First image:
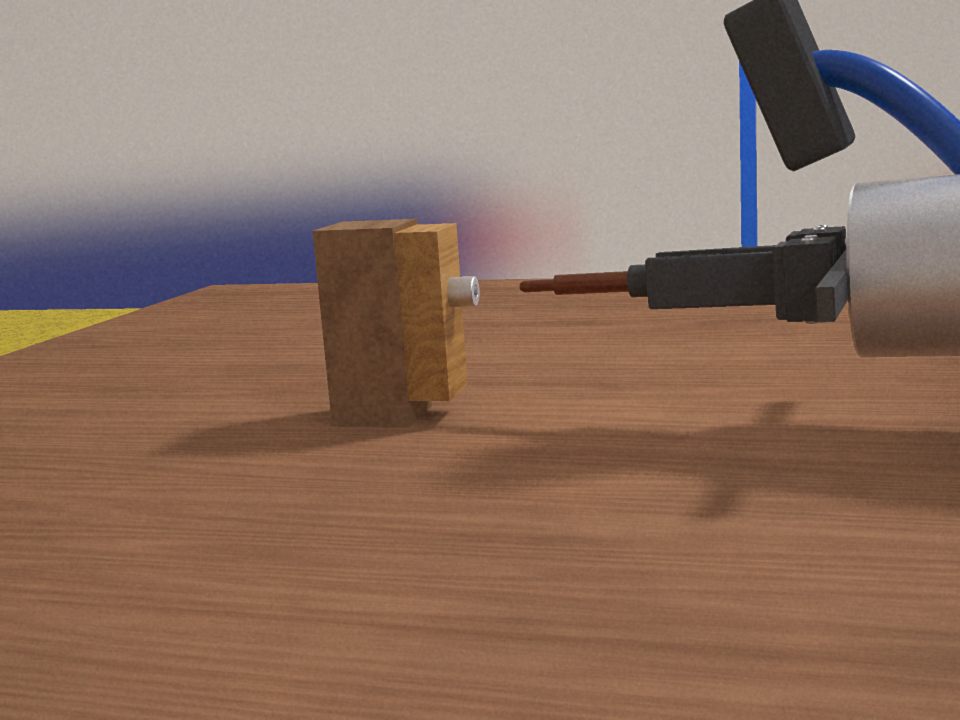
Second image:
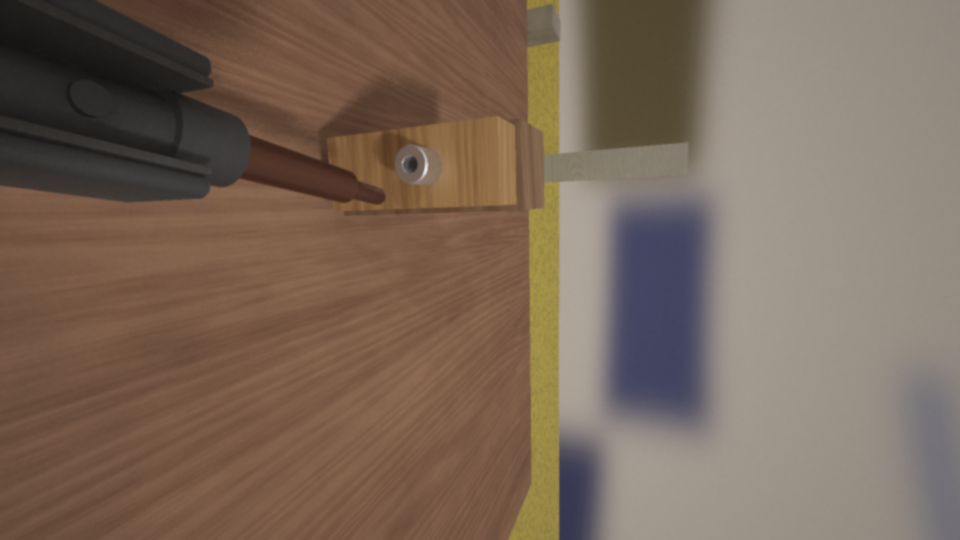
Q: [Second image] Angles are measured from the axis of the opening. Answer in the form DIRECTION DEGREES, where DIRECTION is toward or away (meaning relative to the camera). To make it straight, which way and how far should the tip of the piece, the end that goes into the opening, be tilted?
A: toward 1.9

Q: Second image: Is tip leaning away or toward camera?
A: away

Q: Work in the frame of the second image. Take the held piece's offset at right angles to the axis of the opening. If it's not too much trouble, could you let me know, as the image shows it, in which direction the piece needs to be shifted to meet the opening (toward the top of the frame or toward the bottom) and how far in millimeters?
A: Toward the top of the frame, 10.8 mm

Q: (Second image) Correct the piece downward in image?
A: No

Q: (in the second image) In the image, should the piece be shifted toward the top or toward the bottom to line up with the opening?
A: Toward the top

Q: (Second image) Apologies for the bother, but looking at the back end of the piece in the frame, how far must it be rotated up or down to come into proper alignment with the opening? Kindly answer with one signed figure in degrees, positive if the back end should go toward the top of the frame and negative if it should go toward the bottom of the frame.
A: -9.8°

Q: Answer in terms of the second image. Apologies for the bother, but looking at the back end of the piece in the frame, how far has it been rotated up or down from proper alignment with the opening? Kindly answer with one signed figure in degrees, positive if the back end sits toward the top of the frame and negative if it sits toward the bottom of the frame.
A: +9.8°

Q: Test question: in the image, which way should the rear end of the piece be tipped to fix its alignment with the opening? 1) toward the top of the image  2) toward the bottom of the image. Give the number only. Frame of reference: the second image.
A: 2
